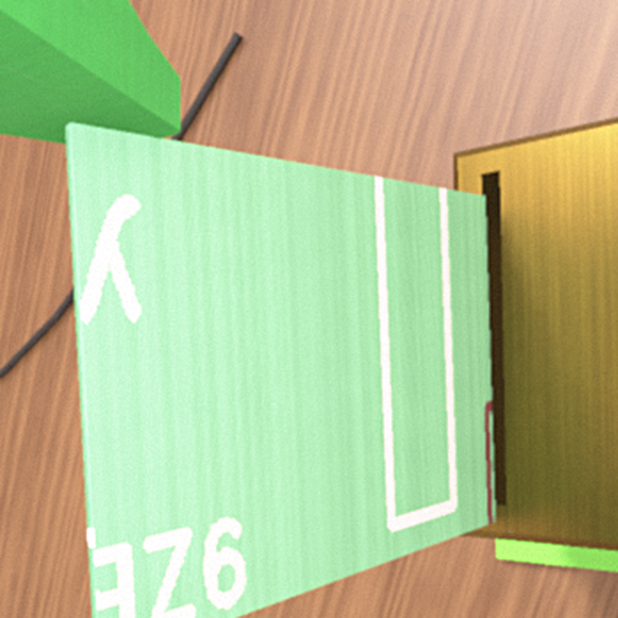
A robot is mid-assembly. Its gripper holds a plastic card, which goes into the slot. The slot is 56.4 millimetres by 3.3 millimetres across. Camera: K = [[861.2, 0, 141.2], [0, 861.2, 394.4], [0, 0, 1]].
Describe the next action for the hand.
Swing the plastic card's tail end 5 degrees up in the image and 3 degrees towards the camera, pivoting on its tip. Shift the plastic card 3.8 mm up in the image. Then push it straight in.
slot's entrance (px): [493, 338]
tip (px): [488, 360]
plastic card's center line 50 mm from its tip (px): [303, 378]
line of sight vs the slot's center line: 22 degrees
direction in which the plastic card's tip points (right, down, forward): [0.74, -0.07, 0.67]
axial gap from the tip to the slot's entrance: 3.0 mm
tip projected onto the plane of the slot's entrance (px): [495, 360]
